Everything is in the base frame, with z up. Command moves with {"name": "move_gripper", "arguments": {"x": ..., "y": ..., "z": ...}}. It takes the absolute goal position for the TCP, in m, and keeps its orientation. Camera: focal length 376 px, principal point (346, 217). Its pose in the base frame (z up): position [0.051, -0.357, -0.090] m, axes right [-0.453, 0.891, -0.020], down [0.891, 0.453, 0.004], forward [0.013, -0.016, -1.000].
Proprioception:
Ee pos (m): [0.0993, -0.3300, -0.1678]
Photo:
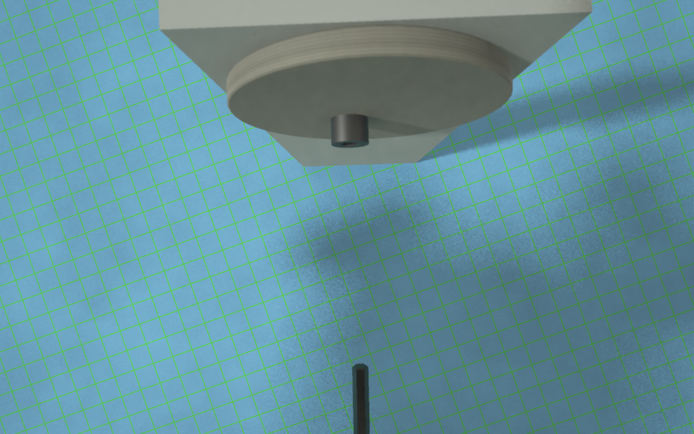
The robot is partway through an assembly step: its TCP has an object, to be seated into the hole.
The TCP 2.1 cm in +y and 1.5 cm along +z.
{"name": "move_gripper", "arguments": {"x": 0.0993, "y": -0.3090, "z": -0.1528}}
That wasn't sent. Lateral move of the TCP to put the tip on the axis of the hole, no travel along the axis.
{"name": "move_gripper", "arguments": {"x": 0.0996, "y": -0.3306, "z": -0.1659}}
